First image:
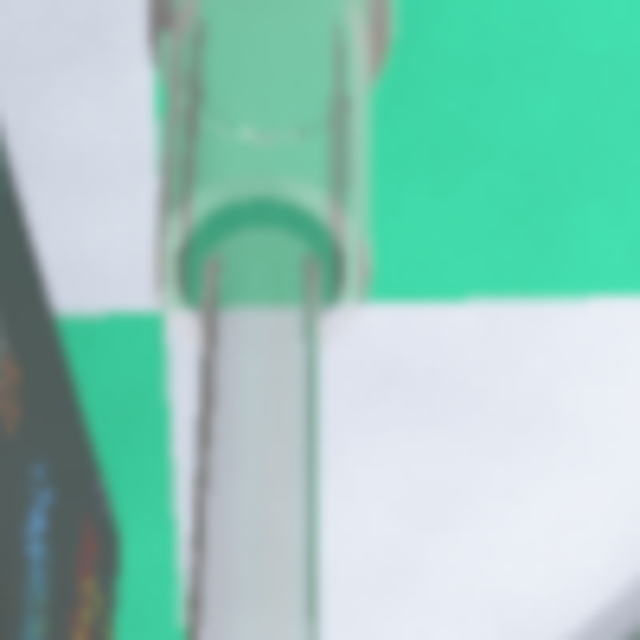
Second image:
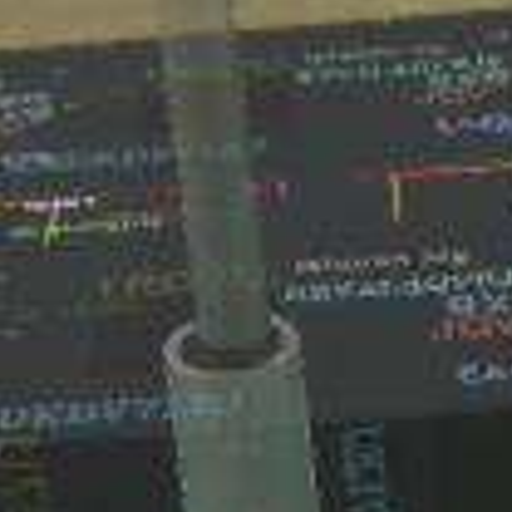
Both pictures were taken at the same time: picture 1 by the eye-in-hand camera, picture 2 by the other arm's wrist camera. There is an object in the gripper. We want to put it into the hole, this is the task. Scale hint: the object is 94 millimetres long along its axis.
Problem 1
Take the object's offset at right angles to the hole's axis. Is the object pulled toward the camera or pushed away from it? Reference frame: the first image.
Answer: pulled
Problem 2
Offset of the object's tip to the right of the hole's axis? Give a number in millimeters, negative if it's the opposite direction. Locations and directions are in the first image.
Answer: 0
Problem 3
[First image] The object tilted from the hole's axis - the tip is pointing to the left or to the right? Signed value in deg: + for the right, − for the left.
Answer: 0
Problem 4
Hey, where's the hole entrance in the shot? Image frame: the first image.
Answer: [260, 273]
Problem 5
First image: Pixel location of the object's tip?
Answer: [262, 278]
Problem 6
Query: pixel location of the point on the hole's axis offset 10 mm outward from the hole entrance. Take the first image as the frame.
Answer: [257, 358]
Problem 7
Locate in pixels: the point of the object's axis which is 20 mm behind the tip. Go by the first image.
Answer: [257, 458]
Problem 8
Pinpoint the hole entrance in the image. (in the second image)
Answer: [231, 344]
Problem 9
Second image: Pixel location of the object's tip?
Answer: [235, 329]
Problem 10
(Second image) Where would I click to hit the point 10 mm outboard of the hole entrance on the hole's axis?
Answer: [219, 254]
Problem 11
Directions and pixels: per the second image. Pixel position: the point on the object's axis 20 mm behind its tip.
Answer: [212, 143]
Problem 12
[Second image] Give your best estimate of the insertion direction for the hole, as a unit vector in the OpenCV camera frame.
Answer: [0.10, 0.89, 0.45]
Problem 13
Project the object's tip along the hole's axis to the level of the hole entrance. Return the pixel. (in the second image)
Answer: [237, 345]
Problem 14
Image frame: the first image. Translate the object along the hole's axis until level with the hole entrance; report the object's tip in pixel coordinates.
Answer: [262, 263]
